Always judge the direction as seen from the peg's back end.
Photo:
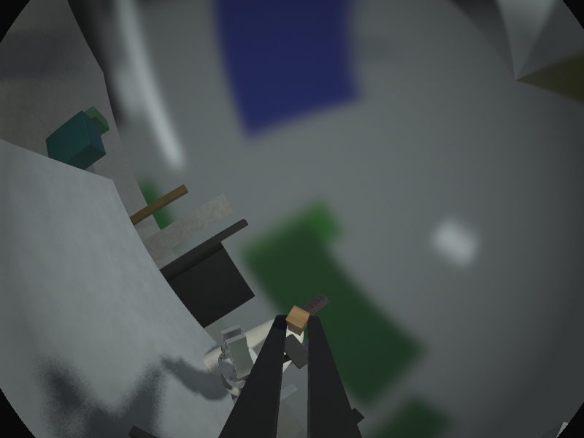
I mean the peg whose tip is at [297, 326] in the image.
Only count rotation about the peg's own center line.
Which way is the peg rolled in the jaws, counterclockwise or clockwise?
clockwise

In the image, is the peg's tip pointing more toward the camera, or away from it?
away
